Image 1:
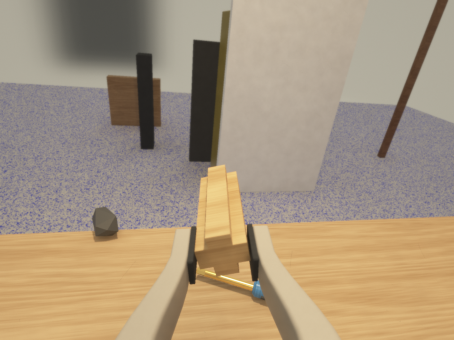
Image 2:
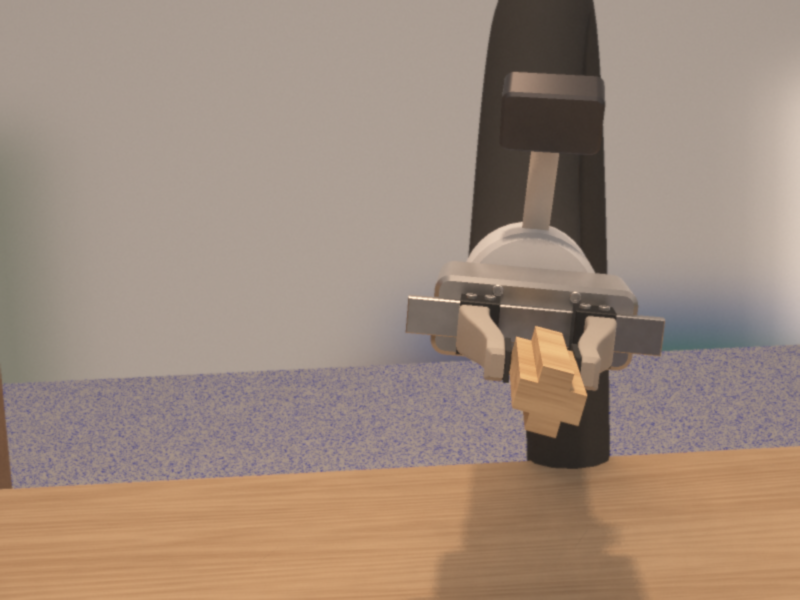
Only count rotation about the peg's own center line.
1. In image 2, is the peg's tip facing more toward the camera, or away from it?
Toward
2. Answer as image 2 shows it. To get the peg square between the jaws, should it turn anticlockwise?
Yes
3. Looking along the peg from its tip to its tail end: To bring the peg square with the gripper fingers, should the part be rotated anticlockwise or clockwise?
Anticlockwise
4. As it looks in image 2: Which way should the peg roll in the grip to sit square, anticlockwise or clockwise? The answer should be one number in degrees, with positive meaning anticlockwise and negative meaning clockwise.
10
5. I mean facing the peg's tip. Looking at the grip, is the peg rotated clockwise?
Yes
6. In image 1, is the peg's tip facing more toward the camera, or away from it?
Away
